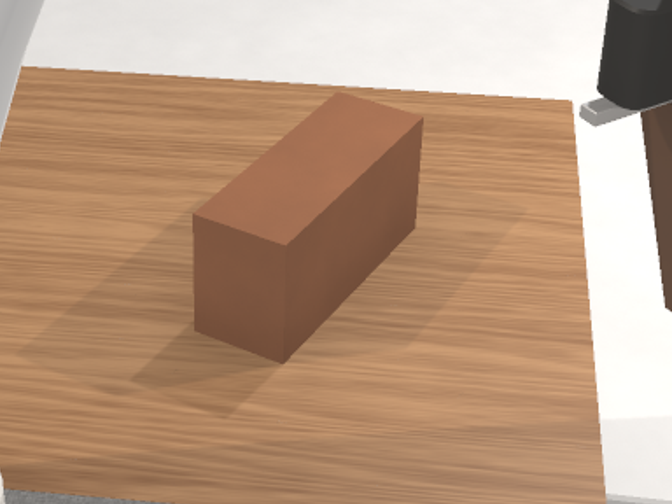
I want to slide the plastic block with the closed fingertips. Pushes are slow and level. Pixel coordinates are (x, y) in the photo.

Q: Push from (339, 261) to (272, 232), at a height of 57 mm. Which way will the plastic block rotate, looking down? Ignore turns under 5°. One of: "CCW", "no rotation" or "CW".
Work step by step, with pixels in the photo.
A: In the photo, it goes mostly left.
The center of mass is at (311, 221). Projected to the push's height, it's at (312, 193).
The push's line passes below the center of mass.
Pushing left, below the center of mass, turns it clockwise.
Answer: CW
